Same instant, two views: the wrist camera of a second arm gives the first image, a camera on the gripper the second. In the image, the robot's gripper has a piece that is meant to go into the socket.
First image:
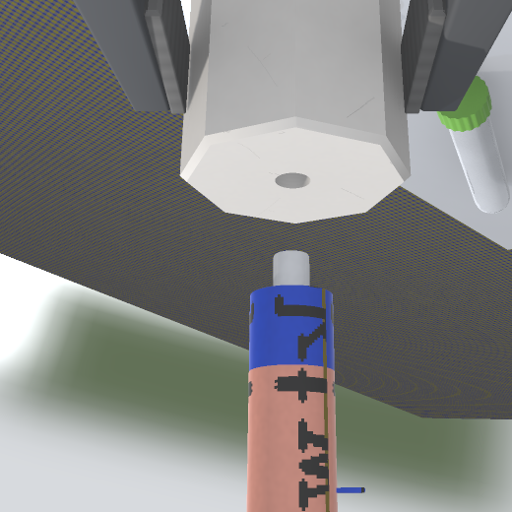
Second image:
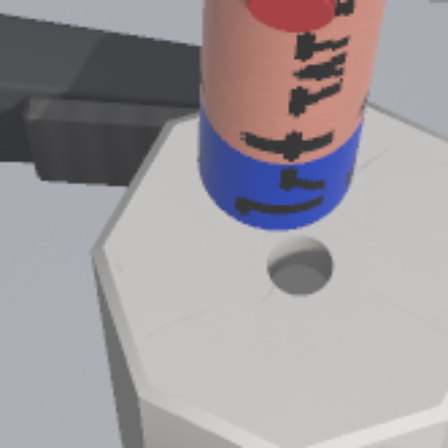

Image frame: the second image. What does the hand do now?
Swing the piece's rear end 2 degrees to the left, pivoting on its tip. Shift the piece 1.9 mm to the right. Then guide it straight in.
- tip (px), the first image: (291, 255)
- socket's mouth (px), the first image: (292, 180)
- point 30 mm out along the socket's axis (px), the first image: (292, 447)
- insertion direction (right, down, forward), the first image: [0.00, -0.92, 0.38]
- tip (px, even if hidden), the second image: (272, 195)
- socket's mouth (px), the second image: (300, 265)
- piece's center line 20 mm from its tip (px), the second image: (292, 16)
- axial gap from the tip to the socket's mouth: 10.0 mm
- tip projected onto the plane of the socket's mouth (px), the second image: (270, 265)
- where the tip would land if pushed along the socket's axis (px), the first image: (291, 173)
